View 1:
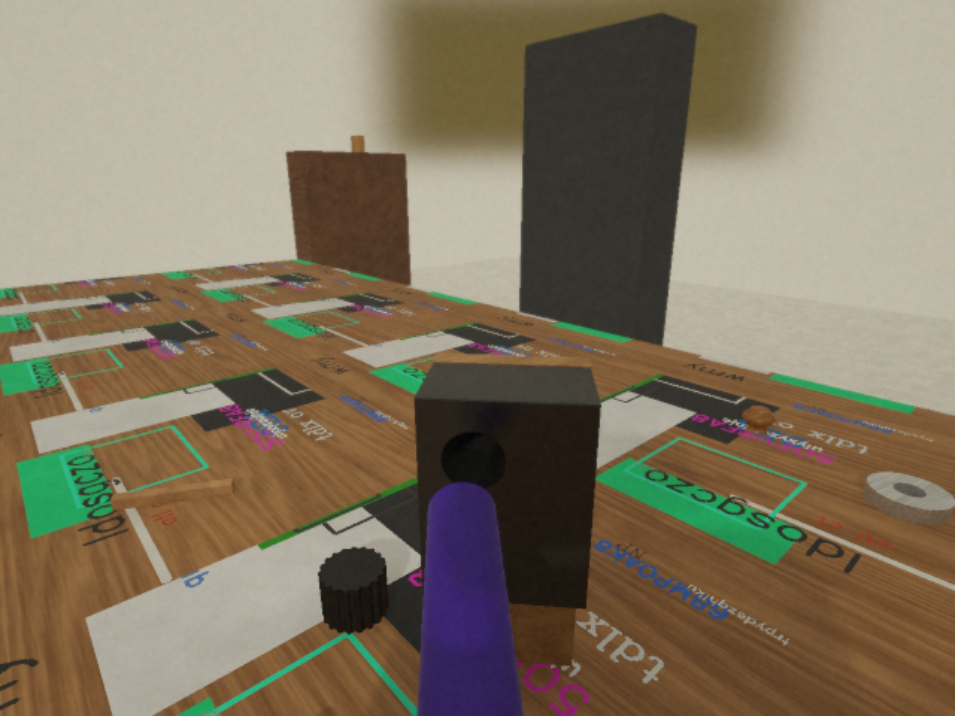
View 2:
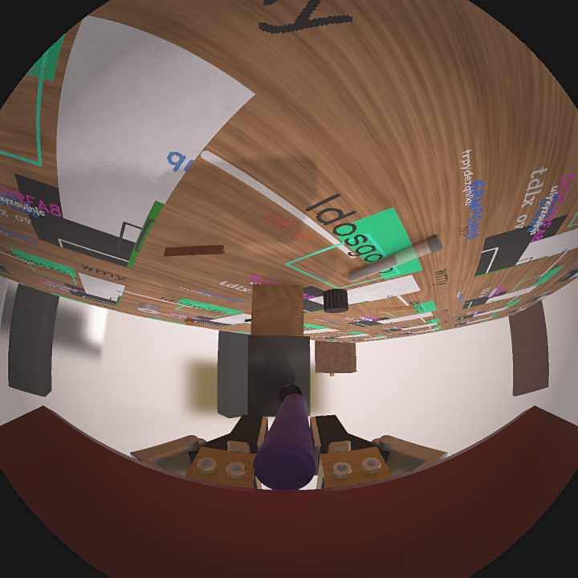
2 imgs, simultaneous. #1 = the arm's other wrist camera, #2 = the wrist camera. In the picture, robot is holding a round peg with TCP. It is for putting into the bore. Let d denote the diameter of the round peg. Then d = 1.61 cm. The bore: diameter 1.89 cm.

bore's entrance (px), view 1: [473, 461]
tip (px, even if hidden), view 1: [461, 506]
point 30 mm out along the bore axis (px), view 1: [459, 524]
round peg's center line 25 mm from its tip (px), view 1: [464, 582]
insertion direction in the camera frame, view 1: [0.10, -0.31, 0.94]
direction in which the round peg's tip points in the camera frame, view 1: [-0.05, -0.35, 0.94]
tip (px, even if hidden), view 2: [294, 404]
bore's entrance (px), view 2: [290, 395]
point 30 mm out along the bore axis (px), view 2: [295, 402]
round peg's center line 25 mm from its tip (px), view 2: [293, 411]
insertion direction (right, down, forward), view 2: [-0.10, 0.31, 0.94]
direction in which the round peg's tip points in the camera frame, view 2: [0.05, 0.35, 0.94]
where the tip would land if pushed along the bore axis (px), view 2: [290, 397]
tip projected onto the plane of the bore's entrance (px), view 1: [473, 455]
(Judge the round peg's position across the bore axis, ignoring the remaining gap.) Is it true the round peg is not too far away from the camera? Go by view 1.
Yes
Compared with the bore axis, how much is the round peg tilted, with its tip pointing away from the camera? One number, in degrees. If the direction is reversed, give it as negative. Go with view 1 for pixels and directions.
-0.4
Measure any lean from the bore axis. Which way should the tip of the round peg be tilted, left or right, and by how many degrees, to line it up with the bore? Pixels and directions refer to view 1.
Right, 9.2 degrees
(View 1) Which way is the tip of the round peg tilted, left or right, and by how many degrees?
Left, 9.2 degrees
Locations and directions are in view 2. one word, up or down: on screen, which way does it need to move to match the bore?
up
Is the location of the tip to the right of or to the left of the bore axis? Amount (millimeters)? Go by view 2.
0 mm
